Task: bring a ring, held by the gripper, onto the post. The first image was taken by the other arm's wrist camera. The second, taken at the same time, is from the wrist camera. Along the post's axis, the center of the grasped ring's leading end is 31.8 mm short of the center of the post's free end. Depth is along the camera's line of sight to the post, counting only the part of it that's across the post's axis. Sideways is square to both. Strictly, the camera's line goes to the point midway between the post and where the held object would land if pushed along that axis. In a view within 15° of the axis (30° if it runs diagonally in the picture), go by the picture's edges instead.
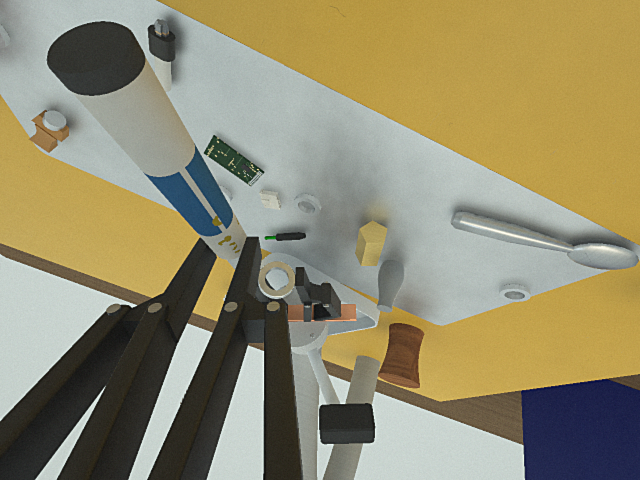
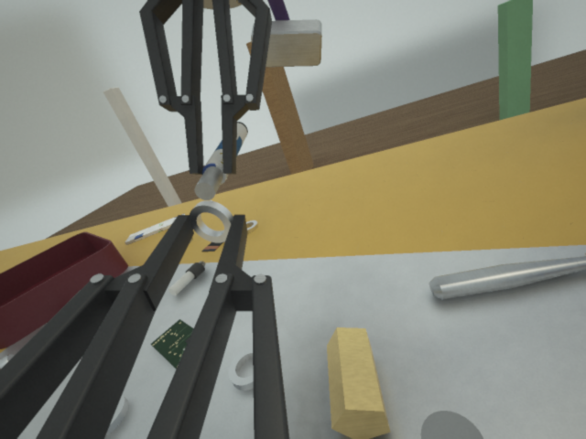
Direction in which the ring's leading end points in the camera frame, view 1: [0.18, -0.41, -0.90]
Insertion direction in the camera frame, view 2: [0.02, -0.58, 0.82]
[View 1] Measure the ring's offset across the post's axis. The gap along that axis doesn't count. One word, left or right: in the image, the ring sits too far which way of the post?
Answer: right
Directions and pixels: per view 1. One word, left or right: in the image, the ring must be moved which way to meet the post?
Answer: left
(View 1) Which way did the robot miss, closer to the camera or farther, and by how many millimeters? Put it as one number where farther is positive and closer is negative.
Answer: -8.2 mm
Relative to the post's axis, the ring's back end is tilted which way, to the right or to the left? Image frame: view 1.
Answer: Left
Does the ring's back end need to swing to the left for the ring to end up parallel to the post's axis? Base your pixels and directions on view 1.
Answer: No
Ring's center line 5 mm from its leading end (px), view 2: [210, 224]
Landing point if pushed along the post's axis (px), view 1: [268, 261]
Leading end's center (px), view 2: [214, 219]
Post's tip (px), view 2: [204, 191]
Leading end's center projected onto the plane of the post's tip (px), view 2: [226, 191]
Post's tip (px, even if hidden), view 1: [243, 261]
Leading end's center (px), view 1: [277, 278]
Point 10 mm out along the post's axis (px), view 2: [200, 199]
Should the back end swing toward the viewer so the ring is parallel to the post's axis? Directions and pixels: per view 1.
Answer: Yes
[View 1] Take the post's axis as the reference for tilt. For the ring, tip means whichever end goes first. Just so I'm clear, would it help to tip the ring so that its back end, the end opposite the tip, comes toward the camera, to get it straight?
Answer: Yes
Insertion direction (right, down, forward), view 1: [-0.03, -0.42, -0.91]
